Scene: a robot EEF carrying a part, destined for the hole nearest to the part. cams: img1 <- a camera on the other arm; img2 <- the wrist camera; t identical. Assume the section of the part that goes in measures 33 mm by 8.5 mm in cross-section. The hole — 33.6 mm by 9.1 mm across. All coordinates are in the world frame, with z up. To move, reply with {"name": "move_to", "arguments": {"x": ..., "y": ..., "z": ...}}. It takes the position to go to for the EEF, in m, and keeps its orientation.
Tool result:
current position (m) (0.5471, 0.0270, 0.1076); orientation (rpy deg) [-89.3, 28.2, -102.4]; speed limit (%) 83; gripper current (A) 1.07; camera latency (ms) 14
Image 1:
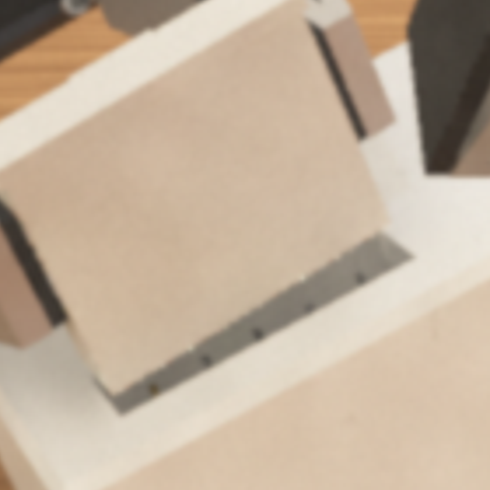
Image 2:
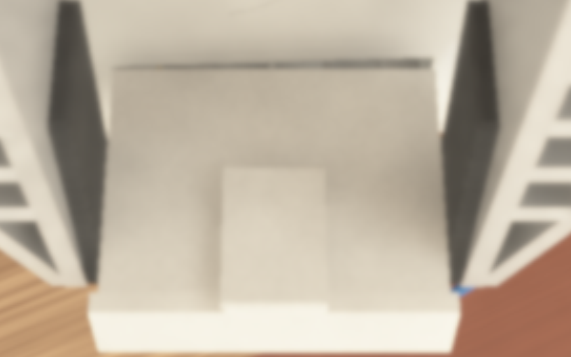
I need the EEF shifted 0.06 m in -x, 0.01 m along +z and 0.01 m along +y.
{"name": "move_to", "arguments": {"x": 0.4871, "y": 0.0370, "z": 0.1176}}
